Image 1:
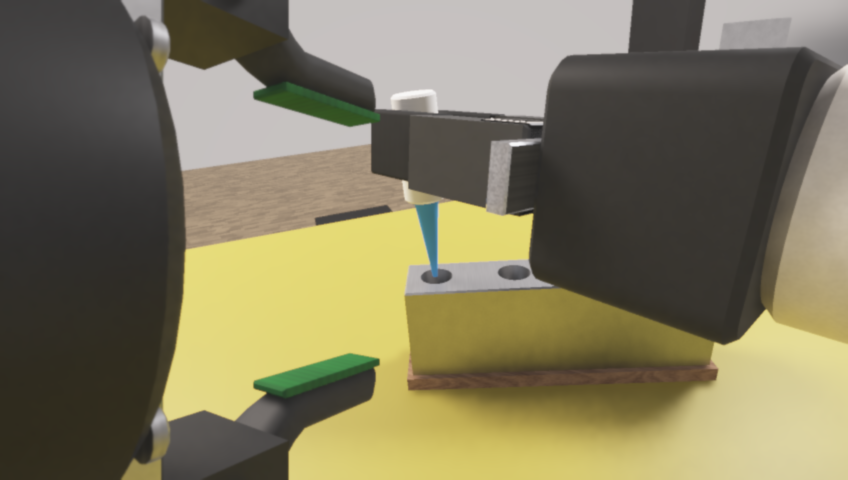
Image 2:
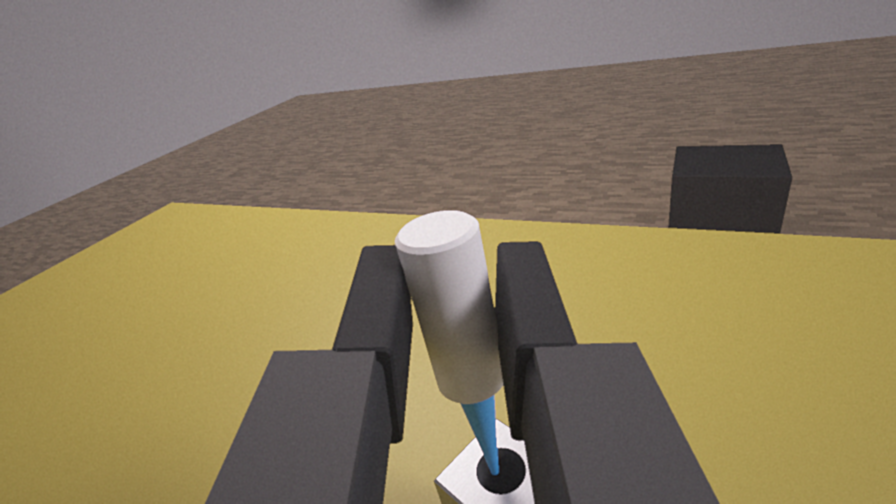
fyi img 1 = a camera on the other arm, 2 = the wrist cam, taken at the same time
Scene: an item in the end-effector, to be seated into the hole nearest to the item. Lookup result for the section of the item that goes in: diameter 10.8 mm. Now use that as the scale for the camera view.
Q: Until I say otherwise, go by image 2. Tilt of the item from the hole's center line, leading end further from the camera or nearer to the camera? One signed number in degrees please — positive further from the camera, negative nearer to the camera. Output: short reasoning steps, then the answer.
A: Leading end at (494, 471)
50 mm back along its center line: (462, 340)
If it were straight, that would be at (466, 346)
The difference has a component of 6.3 px further from the camera
At about 2.91 px/mm, that's 6.3 / 2.91 = 2.2 mm
Its top leans asin(2.2 / 50) = 3° that way, so its leading end points nearer to the camera
=> -3
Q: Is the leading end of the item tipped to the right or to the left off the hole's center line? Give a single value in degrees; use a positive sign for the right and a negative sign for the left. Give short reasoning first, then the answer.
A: Leading end at (494, 471)
50 mm back along its center line: (462, 340)
If it were straight, that would be at (466, 346)
The difference has a component of 2.3 px to the left
At about 4.22 px/mm, that's 2.3 / 4.22 = 0.5 mm
Its top leans asin(0.5 / 50) = 1° that way, so its leading end points to the right
=> +1
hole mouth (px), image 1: (436, 276)
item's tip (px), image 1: (435, 275)
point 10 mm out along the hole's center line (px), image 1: (435, 256)
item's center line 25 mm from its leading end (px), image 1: (429, 225)
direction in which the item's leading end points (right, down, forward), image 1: [0.12, 0.92, 0.38]
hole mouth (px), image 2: (500, 469)
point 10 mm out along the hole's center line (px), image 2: (496, 449)
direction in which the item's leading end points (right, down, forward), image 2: [0.20, 0.86, 0.48]
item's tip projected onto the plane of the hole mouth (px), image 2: (495, 473)
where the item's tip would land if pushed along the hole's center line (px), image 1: (435, 278)
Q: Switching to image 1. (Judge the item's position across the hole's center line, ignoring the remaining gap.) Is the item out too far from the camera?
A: No
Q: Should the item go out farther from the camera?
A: Yes
